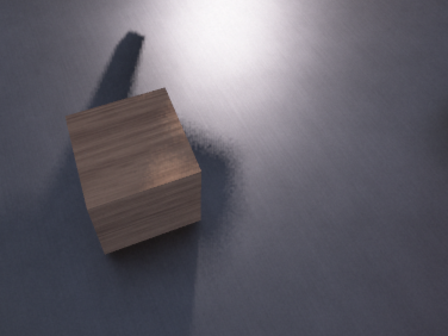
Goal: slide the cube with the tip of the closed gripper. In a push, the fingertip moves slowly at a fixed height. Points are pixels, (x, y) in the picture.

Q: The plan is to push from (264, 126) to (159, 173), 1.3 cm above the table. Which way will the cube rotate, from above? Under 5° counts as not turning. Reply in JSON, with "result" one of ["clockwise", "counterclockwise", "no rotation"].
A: {"result": "no rotation"}
